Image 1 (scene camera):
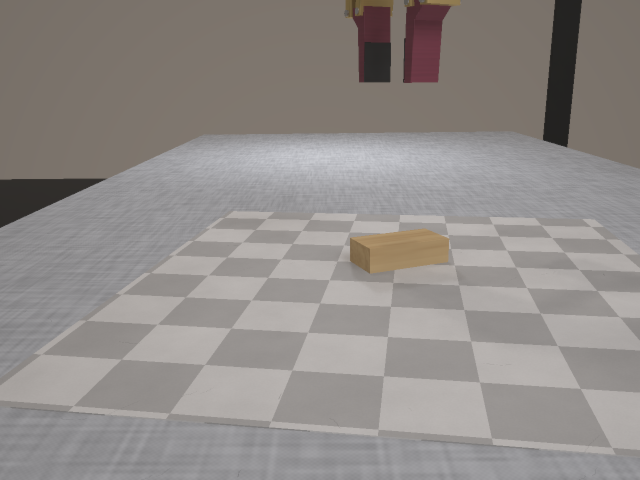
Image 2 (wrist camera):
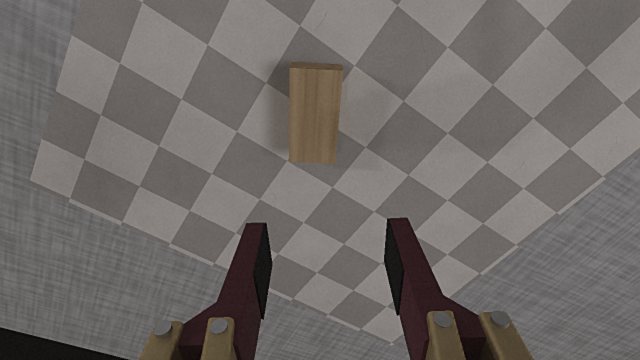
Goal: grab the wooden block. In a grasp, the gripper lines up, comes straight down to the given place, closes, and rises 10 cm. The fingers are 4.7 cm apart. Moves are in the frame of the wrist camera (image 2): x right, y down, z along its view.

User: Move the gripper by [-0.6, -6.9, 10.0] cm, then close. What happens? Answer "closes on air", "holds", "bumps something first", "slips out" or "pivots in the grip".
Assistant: holds
